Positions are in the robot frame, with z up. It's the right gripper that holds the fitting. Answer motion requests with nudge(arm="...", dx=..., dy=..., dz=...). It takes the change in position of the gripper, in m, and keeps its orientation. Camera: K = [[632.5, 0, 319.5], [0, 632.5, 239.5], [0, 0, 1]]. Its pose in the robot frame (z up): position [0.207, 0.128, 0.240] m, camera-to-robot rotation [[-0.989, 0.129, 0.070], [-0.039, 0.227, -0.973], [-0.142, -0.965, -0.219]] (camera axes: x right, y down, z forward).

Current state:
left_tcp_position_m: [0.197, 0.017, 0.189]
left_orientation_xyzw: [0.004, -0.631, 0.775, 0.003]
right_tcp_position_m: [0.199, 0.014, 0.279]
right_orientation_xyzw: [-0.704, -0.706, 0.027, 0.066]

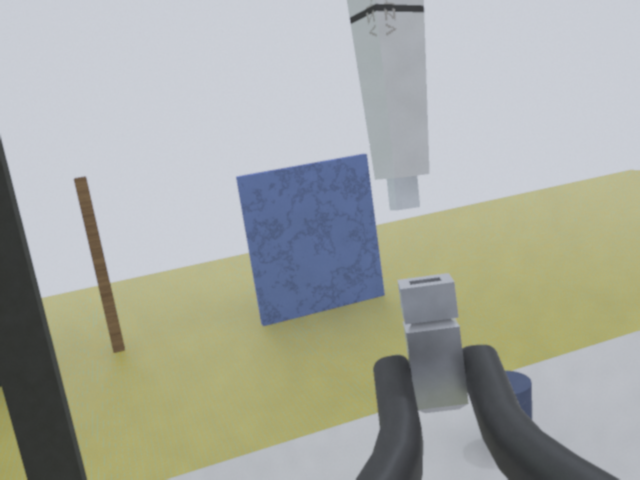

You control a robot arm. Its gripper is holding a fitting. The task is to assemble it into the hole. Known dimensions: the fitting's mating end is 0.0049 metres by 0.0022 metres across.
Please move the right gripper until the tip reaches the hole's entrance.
nudge(arm="right", dx=-0.002, dy=-0.002, dz=-0.014)

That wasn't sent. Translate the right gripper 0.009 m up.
nudge(arm="right", dx=0.000, dy=0.000, dz=0.009)
